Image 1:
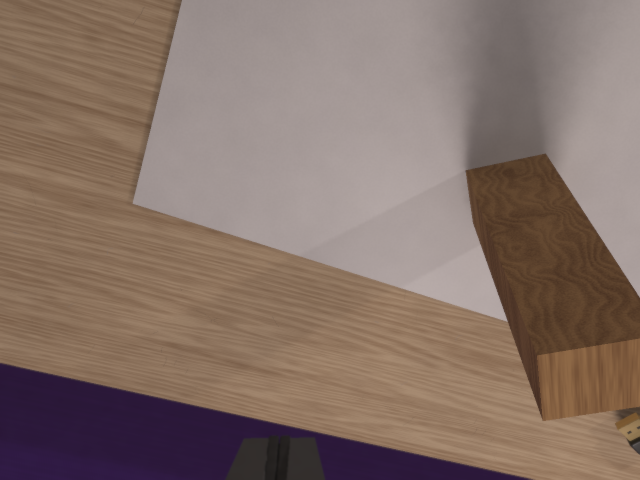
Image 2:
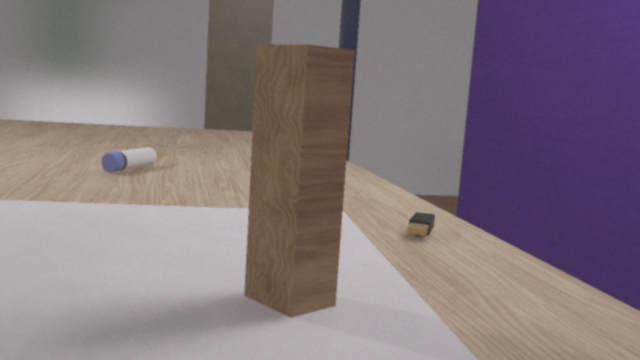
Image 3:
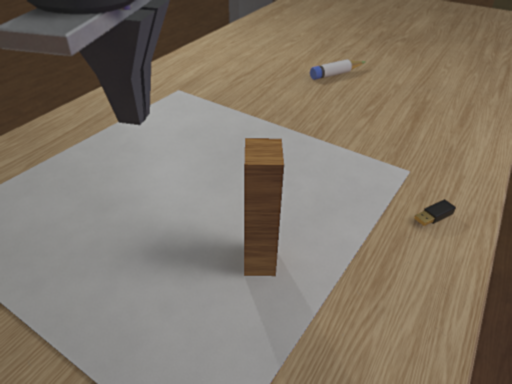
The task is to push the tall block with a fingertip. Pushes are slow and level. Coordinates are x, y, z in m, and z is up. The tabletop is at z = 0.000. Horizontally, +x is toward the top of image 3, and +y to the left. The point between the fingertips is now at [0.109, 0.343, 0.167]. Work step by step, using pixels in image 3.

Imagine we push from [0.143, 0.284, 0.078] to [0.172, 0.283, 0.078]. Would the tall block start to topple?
Center of mass: [261, 212]
Path: [261, 217] to [262, 189]
The push is 0.078 m up, and the edge of the base is 0.016 m past the center of mass.
Tipping takes table friction over about 0.2, and most tables have more.
Answer: Yes
